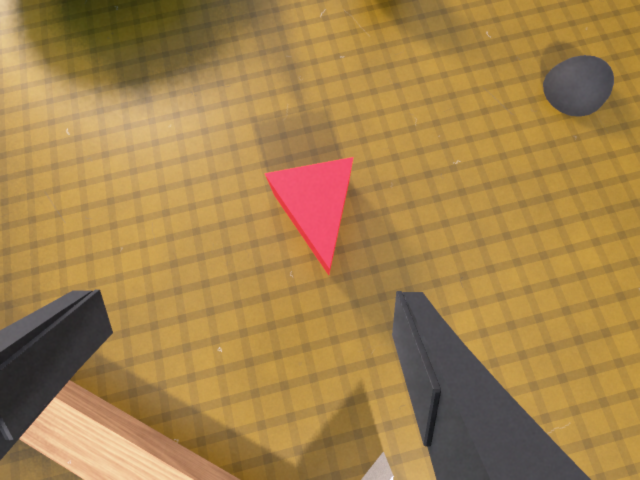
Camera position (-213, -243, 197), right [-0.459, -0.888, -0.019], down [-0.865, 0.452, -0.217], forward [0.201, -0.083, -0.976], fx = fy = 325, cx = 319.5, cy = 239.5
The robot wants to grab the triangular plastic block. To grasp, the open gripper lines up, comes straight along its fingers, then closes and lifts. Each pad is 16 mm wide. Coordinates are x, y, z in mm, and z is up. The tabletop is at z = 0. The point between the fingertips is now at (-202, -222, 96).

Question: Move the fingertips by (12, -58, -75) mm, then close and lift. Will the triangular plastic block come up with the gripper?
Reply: Yes

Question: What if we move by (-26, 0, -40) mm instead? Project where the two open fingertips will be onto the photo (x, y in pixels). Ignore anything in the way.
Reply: (191, 369) and (406, 371)

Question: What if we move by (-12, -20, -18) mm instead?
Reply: (203, 316) and (450, 317)

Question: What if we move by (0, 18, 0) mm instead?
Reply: (51, 339) and (341, 341)
